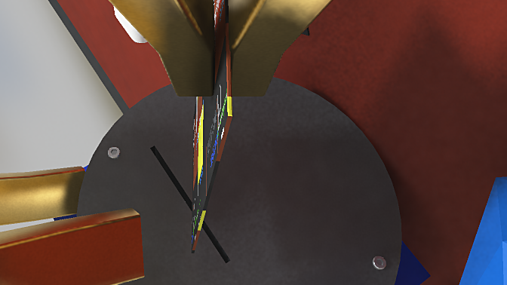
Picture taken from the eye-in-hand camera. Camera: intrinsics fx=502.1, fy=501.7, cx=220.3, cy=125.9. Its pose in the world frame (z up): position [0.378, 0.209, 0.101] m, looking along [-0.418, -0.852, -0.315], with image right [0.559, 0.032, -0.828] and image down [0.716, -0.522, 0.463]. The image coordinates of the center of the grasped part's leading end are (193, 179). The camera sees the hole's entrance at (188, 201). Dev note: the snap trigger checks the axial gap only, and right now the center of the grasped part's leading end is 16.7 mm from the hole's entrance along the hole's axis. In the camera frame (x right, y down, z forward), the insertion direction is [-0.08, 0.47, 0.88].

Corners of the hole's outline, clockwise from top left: (150, 148), (154, 146), (230, 259), (225, 262)
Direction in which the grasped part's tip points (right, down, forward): [-0.13, 0.52, 0.85]
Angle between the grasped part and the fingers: 14°
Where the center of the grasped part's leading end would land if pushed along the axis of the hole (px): (192, 195)
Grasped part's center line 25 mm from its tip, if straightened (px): (196, 150)
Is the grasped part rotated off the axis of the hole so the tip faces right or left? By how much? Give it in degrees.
3° left
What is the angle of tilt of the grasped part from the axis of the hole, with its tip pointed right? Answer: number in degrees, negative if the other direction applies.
-3
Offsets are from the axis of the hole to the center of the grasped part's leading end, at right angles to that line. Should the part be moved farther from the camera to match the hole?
No
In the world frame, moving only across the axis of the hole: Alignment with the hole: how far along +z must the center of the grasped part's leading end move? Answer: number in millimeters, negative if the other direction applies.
+2.7
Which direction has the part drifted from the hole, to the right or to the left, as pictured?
It has drifted to the right.
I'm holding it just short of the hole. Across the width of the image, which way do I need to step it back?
To the left.
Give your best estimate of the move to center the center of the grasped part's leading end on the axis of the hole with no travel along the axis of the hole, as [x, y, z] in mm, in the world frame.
[1.2, -0.1, 2.7]
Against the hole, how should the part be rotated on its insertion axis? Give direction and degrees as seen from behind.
Anticlockwise 33°
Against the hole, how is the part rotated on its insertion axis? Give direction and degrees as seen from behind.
Clockwise 33°
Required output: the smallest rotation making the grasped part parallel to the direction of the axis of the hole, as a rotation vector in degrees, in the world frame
[5, 0, -1]
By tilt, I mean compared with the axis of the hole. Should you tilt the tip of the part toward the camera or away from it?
away
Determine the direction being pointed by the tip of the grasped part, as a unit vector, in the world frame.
[-0.06, -1.00, 0.08]
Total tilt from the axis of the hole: 5°
